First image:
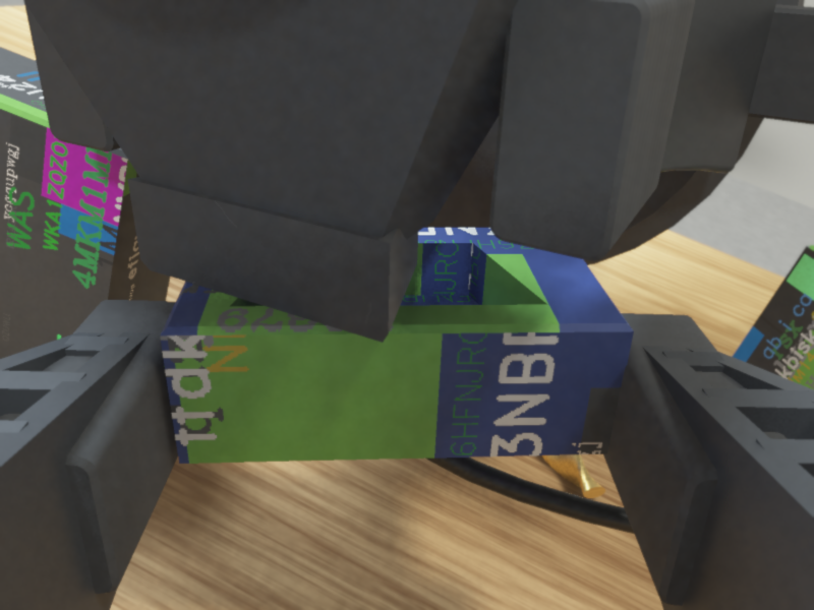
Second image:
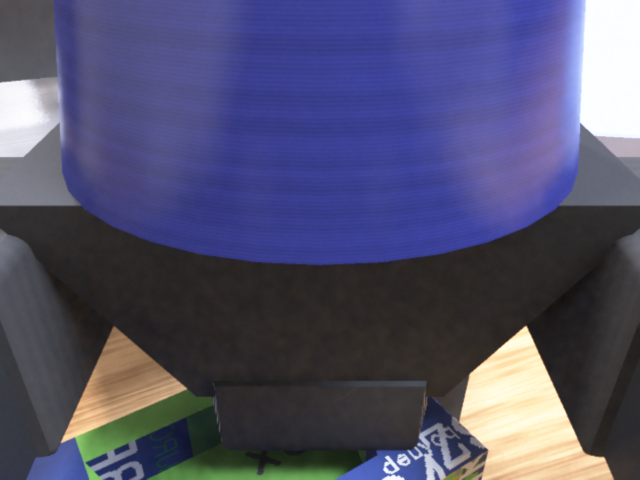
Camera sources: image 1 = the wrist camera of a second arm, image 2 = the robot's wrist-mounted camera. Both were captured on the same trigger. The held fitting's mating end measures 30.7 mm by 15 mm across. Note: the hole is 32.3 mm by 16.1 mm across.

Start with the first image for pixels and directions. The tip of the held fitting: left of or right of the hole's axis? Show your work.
Tip at (298, 277), hole at (387, 271)
Gap along the axis ≈ 0.1 mm
Pushed straight in, it lands at (298, 278)
Its miss has a component of 88.8 px left
Scale that way ≈ 9.16 px/mm
Offset = 88.8 / 9.16 = 9.7 mm
Final answer: left
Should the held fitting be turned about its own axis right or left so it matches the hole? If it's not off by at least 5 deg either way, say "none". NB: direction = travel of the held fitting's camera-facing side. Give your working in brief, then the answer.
Across its tip, its midline runs from (200, 249) to (413, 309)
Matched to the hole, that would run from (165, 277) to (428, 276)
So it's rolled about 33° left
Final answer: right
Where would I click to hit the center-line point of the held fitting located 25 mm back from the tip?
(288, 31)
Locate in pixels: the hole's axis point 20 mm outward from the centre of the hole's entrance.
(391, 86)
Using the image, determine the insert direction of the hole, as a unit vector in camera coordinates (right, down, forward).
[-0.03, 0.88, 0.47]
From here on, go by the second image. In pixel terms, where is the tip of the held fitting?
(319, 400)
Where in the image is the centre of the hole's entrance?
(254, 447)
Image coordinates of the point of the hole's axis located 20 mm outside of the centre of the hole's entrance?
(240, 304)
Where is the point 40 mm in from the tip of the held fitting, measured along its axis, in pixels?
(319, 61)
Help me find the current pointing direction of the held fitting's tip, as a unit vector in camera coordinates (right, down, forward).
[0.00, 0.85, 0.53]
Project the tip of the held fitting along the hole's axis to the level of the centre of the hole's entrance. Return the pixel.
(319, 401)
